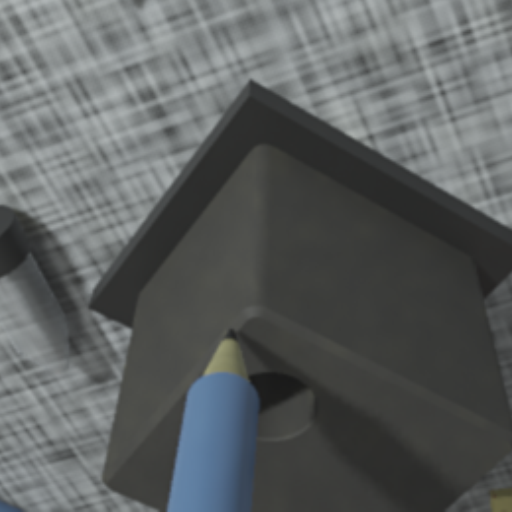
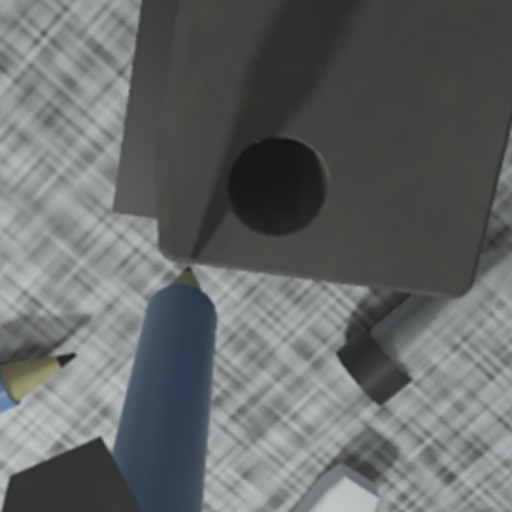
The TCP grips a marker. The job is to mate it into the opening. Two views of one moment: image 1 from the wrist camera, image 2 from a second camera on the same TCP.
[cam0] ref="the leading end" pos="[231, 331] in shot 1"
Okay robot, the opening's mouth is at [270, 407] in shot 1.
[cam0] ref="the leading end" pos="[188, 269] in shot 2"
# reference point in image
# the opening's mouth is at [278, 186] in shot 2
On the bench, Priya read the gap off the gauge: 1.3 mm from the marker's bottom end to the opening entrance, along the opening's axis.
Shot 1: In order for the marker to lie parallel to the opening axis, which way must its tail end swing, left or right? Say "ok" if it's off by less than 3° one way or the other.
ok
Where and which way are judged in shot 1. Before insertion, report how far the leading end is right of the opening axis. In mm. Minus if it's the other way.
-7.7
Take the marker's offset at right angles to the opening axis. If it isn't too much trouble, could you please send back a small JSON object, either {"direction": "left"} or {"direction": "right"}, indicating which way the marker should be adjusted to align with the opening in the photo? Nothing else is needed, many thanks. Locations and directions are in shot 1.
{"direction": "right"}
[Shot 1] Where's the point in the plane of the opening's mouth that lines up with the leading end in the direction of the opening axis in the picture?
[232, 326]
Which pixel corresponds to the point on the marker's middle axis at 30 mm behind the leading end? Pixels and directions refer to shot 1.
[216, 457]
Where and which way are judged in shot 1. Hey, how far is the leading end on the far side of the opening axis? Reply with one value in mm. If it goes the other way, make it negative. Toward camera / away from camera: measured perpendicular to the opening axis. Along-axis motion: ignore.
-19.8
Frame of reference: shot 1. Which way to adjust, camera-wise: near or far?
Far.
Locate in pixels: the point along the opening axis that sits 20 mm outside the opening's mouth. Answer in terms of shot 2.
[296, 221]
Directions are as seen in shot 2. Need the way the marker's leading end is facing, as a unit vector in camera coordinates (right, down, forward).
[0.11, -0.32, 0.94]
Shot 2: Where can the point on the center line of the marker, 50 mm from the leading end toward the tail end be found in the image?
[162, 433]
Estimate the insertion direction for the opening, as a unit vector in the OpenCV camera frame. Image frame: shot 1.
[0.00, -0.46, 0.89]
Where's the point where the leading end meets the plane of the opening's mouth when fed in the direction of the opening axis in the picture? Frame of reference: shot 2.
[188, 266]
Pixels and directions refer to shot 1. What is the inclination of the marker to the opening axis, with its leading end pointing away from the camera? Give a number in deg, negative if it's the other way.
8
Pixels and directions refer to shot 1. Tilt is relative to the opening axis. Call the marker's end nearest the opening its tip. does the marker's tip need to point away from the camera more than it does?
no
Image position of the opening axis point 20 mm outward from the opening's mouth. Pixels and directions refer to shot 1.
[267, 501]
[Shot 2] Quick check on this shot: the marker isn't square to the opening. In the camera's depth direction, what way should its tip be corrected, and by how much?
Away from the camera, 2°
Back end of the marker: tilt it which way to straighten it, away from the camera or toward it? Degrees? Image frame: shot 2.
Toward the camera, 2°
